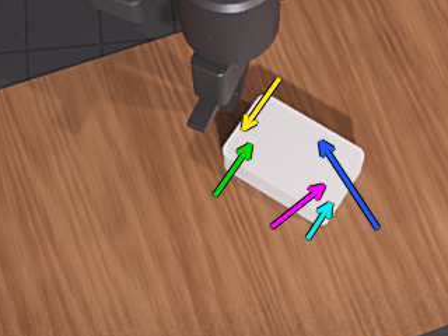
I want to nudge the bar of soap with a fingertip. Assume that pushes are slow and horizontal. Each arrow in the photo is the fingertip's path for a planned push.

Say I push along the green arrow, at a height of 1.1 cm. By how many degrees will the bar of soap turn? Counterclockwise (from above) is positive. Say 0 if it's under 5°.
-30
